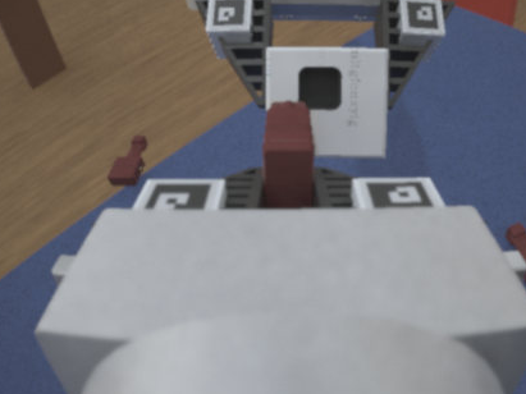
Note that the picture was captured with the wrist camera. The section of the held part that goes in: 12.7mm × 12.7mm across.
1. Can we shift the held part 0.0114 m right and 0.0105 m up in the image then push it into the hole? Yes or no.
No. Swing the held part's back end 15° up in the image, pivoting on its leading end. Then make that move, and guide it straight in.
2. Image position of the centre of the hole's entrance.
[319, 88]
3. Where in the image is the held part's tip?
[288, 117]
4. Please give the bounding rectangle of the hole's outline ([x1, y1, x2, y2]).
[299, 68, 340, 108]
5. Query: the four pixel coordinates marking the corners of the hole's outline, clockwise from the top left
[300, 68], [340, 68], [339, 108], [299, 108]
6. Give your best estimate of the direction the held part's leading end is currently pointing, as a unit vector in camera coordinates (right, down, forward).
[-0.04, -0.45, 0.89]
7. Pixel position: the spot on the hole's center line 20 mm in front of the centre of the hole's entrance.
[322, 90]
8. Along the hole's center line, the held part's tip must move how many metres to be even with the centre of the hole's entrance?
Hard to tell when looking along the axis: roughly 0.0000 to 0.0140 m. A side view would help.
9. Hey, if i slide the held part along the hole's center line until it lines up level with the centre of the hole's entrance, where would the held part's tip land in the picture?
[288, 117]
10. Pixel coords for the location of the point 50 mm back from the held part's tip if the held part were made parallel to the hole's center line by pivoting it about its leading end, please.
[281, 138]
